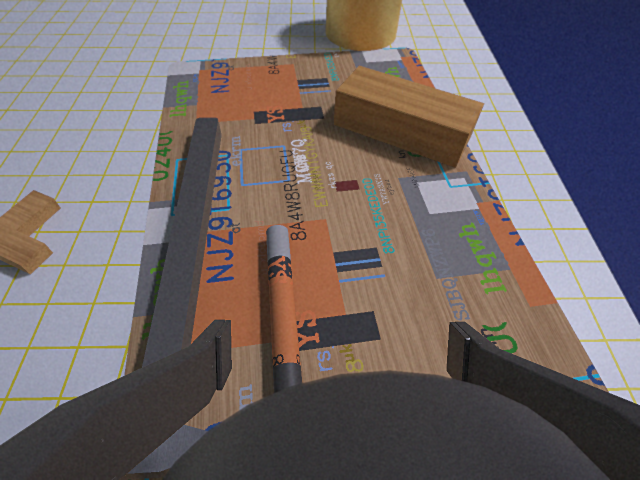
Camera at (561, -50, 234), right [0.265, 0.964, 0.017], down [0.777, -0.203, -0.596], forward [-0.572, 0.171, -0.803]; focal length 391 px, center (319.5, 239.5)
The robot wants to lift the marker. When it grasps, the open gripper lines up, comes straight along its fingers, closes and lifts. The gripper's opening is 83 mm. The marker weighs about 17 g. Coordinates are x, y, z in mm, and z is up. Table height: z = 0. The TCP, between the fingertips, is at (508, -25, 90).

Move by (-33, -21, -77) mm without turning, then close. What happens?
It's held firmly, and lifts cleanly.

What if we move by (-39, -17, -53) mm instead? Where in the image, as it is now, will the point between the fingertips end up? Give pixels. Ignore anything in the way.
(283, 323)

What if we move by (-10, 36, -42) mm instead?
(397, 340)

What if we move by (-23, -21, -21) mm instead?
(278, 326)

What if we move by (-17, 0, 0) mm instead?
(327, 306)
